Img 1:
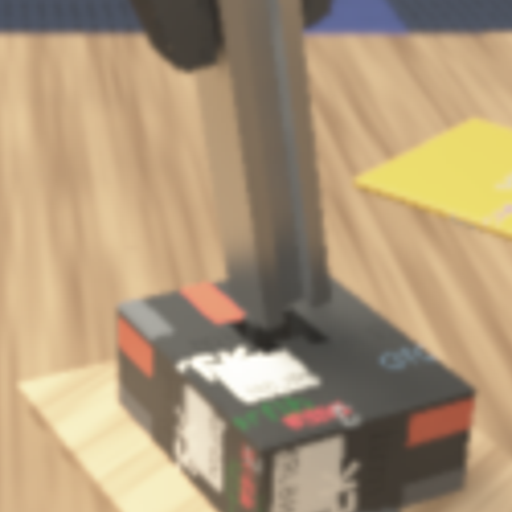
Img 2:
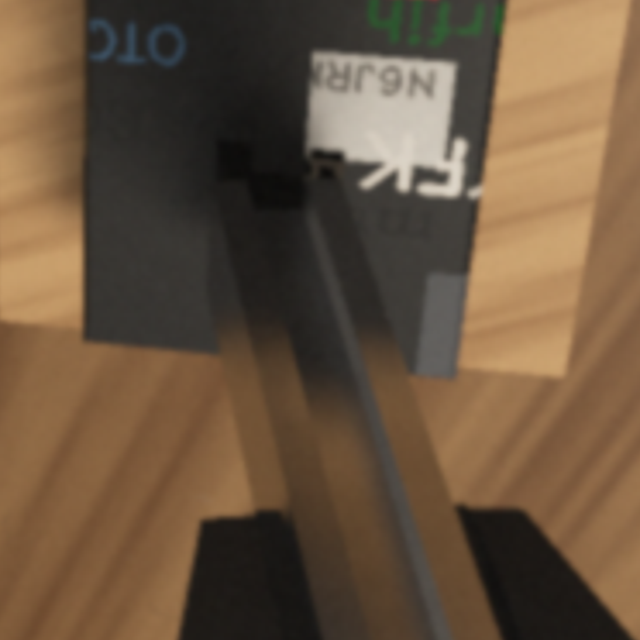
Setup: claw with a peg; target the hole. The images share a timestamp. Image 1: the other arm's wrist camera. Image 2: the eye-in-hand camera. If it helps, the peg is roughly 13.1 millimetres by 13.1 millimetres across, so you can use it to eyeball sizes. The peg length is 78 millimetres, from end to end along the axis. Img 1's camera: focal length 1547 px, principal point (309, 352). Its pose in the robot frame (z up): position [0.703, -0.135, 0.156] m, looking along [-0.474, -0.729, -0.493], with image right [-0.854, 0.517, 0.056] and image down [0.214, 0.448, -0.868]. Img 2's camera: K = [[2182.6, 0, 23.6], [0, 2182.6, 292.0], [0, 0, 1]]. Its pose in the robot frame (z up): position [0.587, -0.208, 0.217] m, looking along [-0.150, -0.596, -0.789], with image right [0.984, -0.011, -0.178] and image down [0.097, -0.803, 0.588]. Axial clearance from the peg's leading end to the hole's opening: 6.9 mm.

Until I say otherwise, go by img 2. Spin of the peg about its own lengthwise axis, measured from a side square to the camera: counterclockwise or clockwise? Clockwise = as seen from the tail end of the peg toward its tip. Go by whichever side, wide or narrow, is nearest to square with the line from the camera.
Clockwise
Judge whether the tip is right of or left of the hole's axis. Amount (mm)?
0.0 mm
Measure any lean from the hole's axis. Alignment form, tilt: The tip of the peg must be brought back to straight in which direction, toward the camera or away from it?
The tip must be brought back 6° toward the camera.
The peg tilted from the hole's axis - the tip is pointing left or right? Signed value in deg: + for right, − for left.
-13
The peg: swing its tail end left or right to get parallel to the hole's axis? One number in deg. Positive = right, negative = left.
-13
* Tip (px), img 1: (280, 296)
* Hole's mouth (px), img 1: (278, 331)
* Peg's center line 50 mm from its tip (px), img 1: (246, 40)
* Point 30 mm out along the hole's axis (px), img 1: (287, 173)
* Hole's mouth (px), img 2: (277, 198)
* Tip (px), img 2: (272, 235)
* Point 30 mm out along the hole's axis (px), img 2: (250, 374)
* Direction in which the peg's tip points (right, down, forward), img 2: [-0.05, -0.53, 0.85]
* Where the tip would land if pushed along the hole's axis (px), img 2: (278, 198)
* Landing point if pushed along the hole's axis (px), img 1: (278, 331)
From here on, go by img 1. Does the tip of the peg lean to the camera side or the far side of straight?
It leans to the far side, by 11°.
